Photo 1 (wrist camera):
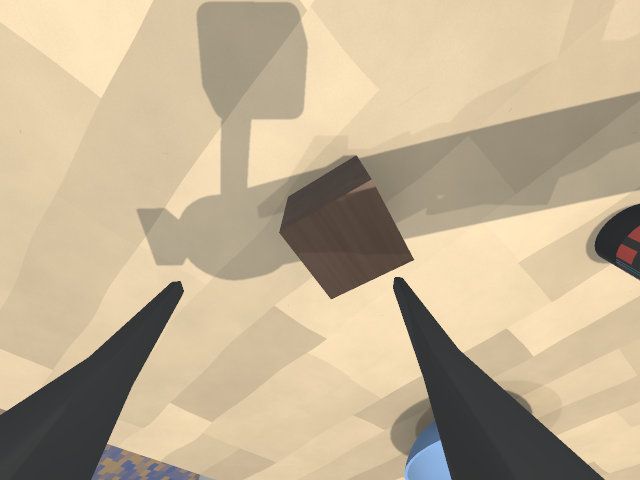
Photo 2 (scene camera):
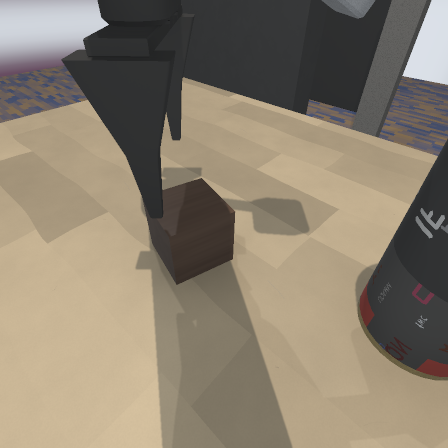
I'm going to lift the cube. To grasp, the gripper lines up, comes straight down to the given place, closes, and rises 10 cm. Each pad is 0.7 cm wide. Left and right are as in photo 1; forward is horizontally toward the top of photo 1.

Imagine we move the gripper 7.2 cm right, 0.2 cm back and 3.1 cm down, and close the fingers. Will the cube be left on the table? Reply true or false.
true
